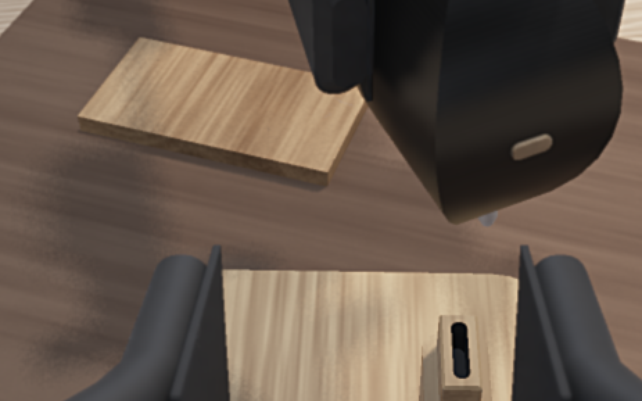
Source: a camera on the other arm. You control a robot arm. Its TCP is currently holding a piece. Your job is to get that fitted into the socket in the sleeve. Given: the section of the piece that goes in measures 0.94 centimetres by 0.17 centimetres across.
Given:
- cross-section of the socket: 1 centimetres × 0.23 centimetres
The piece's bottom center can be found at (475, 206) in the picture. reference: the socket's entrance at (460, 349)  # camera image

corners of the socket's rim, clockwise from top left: (450, 321), (467, 322), (471, 378), (453, 378)
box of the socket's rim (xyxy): [450, 321, 471, 378]
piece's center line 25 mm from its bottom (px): (473, 34)
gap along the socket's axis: 26.9 mm
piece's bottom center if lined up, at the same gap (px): (475, 206)
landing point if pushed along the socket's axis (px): (460, 349)
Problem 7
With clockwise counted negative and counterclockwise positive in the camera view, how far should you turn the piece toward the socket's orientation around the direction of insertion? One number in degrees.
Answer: -23°
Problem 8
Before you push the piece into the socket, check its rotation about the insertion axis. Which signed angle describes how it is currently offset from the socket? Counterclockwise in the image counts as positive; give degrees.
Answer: +23°
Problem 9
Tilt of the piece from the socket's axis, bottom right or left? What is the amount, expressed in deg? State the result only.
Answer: right, 5 degrees
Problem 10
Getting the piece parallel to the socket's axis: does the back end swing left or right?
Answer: right
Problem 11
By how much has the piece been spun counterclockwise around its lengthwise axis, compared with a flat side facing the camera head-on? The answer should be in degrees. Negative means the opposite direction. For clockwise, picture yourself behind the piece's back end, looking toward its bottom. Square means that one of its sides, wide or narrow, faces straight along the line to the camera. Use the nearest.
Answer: 26
